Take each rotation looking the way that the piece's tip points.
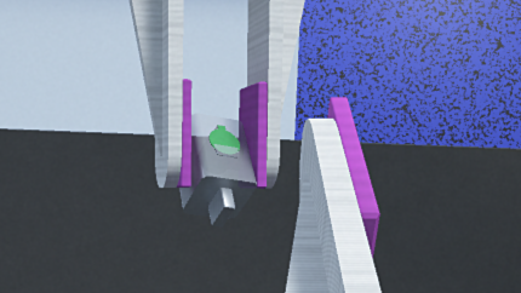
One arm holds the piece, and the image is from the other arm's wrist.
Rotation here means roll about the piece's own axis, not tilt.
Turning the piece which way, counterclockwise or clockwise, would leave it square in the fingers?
clockwise
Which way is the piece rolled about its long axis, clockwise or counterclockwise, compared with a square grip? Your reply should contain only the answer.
counterclockwise
